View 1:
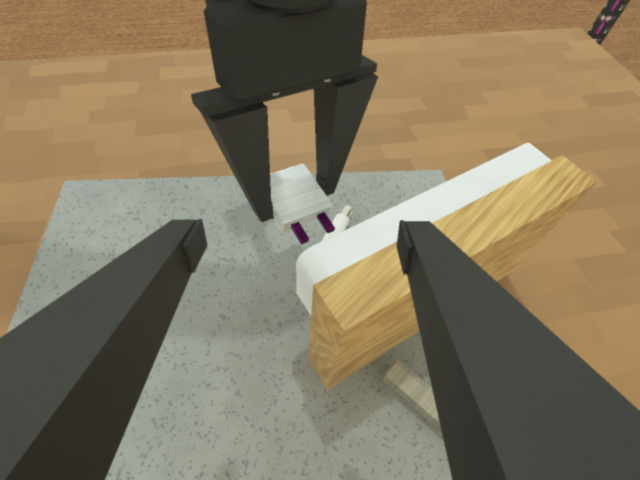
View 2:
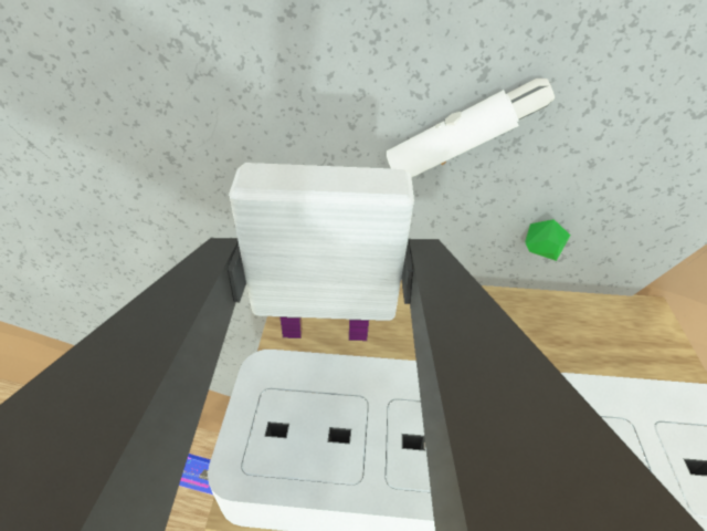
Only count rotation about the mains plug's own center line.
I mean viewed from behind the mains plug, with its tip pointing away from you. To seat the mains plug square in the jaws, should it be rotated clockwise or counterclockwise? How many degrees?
0°
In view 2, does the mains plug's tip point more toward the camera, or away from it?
Away
